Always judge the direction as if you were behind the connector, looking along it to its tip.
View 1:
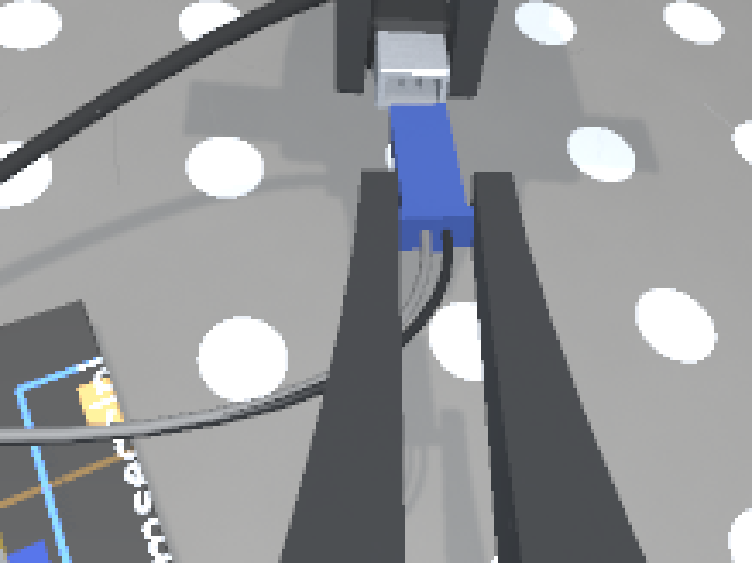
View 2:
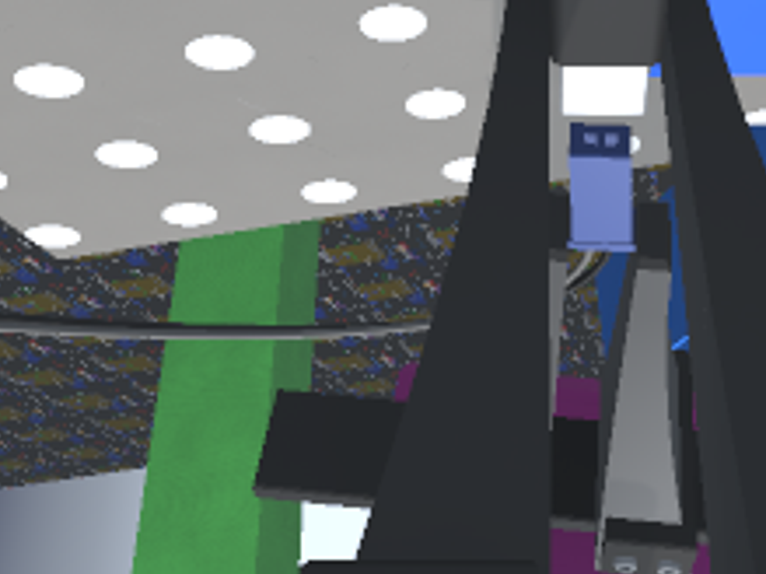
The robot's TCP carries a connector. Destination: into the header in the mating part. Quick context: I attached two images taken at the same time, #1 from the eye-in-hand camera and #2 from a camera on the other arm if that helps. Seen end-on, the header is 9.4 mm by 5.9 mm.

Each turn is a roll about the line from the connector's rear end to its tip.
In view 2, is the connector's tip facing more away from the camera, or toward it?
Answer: toward
